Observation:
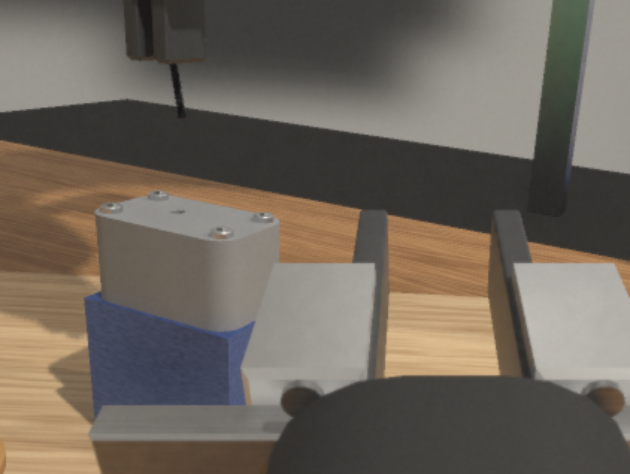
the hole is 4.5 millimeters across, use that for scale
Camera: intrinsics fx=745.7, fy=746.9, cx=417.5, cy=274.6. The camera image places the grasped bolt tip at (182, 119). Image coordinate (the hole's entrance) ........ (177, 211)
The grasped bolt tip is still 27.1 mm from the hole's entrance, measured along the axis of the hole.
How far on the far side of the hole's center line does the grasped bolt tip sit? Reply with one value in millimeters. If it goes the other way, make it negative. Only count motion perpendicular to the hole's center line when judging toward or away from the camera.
+5.0

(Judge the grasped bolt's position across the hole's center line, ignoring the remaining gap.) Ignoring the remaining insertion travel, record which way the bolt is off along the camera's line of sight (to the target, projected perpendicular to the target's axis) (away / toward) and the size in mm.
Away, 5.0 mm

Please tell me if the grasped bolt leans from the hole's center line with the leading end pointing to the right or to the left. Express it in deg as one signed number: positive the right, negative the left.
+7

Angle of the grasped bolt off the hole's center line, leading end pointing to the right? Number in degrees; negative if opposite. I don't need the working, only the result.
+7

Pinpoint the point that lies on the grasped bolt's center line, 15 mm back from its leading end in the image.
(173, 67)

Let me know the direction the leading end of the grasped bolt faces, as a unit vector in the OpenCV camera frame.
[0.08, 0.95, 0.29]

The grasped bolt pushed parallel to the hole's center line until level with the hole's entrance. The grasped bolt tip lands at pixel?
(185, 207)

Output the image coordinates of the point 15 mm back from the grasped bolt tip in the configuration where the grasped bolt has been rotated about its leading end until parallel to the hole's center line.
(180, 67)

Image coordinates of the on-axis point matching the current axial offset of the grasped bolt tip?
(173, 122)

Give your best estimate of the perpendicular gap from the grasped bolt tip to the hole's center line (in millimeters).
5.6 mm
